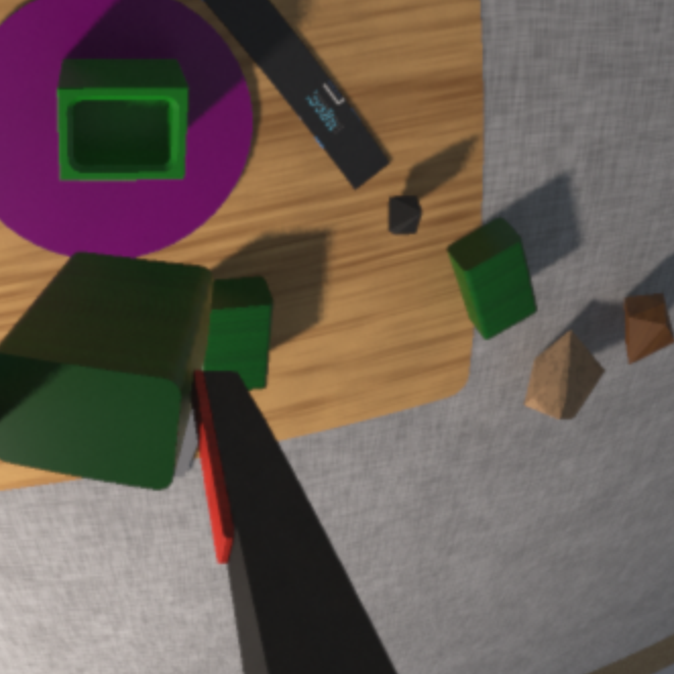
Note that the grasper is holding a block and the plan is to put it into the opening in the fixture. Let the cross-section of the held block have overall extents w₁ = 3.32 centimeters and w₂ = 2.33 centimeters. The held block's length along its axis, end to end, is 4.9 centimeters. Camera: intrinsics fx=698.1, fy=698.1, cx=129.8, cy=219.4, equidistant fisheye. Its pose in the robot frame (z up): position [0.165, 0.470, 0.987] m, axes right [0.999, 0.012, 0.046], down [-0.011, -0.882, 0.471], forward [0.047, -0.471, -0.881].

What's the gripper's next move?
Tilt the block's rear end 13.8° to the right and 11.6° further from the camera, pivoting on its leading end. Move the block 6 mm nearer to the camera. Then push it straight in.

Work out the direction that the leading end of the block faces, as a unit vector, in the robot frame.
[0.26, -0.17, -0.95]

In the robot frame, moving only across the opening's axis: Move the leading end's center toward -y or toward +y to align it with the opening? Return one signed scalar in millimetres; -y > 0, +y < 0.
-6

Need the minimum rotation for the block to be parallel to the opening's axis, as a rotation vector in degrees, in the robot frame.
[10, 15, 0]

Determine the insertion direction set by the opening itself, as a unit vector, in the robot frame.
[0.00, 0.00, -1.00]

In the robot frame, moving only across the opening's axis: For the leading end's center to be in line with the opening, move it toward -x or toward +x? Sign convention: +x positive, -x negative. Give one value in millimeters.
0

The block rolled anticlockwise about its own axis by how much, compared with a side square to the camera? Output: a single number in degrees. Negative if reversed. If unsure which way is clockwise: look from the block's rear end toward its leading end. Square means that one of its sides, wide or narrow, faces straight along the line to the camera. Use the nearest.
20.7
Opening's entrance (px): (122, 135)
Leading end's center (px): (138, 305)
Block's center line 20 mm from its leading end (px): (118, 345)
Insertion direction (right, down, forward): [-0.05, -0.47, 0.88]
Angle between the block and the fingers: 18.0°
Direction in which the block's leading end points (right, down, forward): [0.21, -0.30, 0.93]
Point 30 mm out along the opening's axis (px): (126, 170)
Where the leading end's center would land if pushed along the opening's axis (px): (123, 151)
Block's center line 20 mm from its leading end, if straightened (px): (143, 360)
